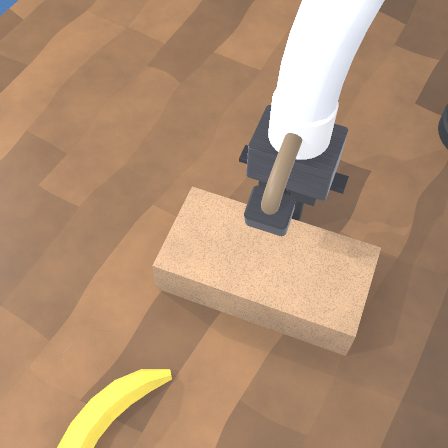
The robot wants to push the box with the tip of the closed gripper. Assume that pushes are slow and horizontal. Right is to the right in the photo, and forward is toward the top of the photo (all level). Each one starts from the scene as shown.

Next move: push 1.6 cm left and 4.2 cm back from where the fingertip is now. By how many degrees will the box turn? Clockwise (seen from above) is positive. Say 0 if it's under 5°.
0

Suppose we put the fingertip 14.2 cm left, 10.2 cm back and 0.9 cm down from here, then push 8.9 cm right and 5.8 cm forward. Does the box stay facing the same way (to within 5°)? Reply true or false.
false

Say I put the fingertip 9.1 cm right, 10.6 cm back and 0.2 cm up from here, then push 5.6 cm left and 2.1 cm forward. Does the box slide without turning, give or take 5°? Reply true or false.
true
